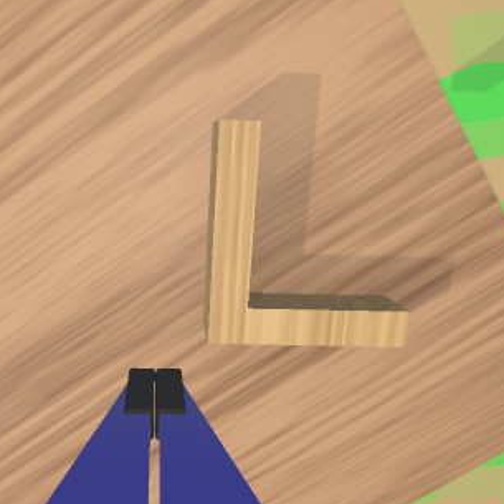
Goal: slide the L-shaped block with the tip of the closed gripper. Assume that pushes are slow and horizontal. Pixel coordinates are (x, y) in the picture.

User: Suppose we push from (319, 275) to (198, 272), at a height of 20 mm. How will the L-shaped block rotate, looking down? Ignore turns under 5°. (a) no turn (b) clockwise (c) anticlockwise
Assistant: a
